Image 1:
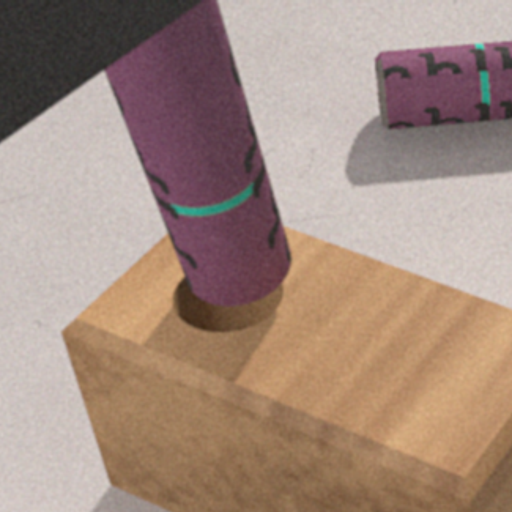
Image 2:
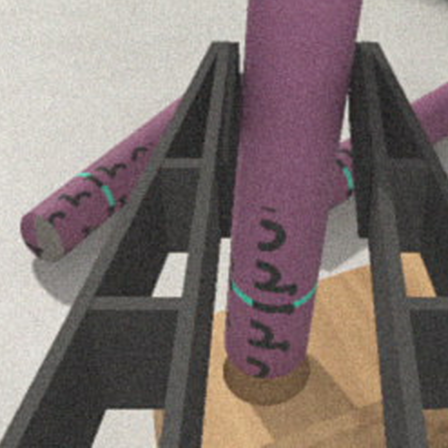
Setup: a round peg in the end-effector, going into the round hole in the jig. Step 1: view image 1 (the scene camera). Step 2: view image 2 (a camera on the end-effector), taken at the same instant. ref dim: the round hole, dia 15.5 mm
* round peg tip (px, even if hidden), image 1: x=240, y=269
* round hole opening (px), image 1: x=228, y=294
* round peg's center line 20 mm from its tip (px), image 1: x=206, y=169
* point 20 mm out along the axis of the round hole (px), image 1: x=204, y=180
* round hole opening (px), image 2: x=266, y=368
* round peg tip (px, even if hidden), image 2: x=265, y=344
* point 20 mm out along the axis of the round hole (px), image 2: x=265, y=282
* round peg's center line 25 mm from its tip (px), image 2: x=276, y=250
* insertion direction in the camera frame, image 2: [-0.01, 0.90, 0.44]
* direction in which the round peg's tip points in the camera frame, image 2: [-0.10, 0.83, 0.55]
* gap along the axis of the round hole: 3 mm
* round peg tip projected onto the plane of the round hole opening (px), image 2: x=265, y=356
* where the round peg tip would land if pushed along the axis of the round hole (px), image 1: x=243, y=285
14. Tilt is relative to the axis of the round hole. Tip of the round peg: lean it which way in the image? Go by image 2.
Right
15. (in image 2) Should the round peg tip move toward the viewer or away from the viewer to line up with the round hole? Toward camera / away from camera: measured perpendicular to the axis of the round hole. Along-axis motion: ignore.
toward
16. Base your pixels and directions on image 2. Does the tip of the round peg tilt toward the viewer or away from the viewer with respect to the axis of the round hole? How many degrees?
8.2 degrees away
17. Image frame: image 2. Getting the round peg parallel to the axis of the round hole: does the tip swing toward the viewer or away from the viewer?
toward
